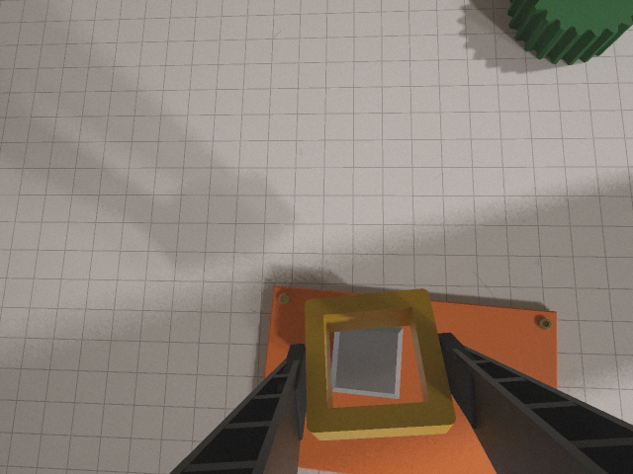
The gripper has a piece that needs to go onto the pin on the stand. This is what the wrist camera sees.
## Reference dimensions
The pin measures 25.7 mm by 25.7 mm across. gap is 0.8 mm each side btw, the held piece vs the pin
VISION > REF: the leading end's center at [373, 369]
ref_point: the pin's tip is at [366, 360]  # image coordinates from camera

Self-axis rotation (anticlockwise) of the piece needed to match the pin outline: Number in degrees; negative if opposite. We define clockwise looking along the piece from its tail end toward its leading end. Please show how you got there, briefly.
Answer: Across its leading end, its midline runs from [313, 374] to [436, 365]
Matched to the pin, that would run from [314, 363] to [437, 375]
So it's rolled about 10° anticlockwise
Answer: -10
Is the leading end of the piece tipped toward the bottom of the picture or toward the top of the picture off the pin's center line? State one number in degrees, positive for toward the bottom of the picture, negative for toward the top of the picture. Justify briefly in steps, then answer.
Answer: Leading end at [373, 369]
10 mm back along its center line: [372, 359]
If it were straight, that would be at [376, 375]
The difference has a component of 14.8 px toward the top of the picture
At about 3.51 px/mm, that's 14.8 / 3.51 = 4.2 mm
Its tail end leans asin(4.2 / 10) = 25° that way, so its leading end points toward the bottom of the picture
Answer: 25
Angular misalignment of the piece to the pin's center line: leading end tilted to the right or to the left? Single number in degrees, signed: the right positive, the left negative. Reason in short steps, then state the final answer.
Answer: Leading end at [373, 369]
10 mm back along its center line: [372, 359]
If it were straight, that would be at [376, 375]
The difference has a component of 3.1 px to the left
At about 3.4 px/mm, that's 3.1 / 3.4 = 0.9 mm
Its tail end leans asin(0.9 / 10) = 5° that way, so its leading end points to the right
Answer: 5
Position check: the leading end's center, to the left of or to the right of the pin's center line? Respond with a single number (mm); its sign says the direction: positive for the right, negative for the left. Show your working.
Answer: Leading end at [373, 369], pin at [366, 360]
Gap along the axis ≈ 20.4 mm
Pushed straight on, it lands at [369, 360]
Its miss has a component of 2.4 px to the right
Scale that way ≈ 2.71 px/mm
Offset = 2.4 / 2.71 = 0.9 mm
Answer: 0.9
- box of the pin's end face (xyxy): [335, 327, 398, 394]
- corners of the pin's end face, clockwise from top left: [340, 327], [398, 333], [394, 394], [335, 387]
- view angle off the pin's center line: 9°
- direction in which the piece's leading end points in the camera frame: [0.15, 0.57, 0.81]
